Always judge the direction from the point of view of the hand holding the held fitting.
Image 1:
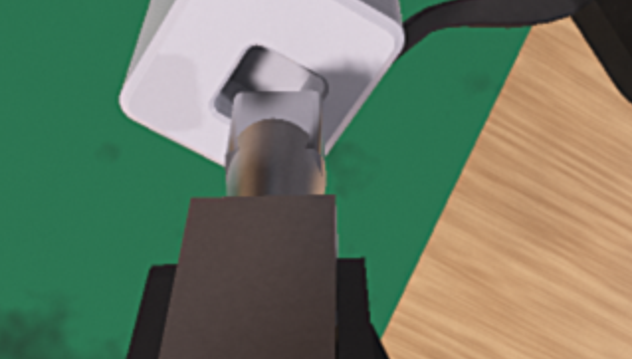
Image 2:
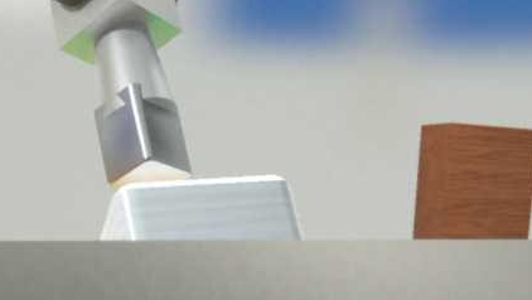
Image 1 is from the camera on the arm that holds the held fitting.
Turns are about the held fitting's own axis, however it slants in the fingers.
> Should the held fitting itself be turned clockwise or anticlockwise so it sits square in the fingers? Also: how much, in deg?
0 degrees
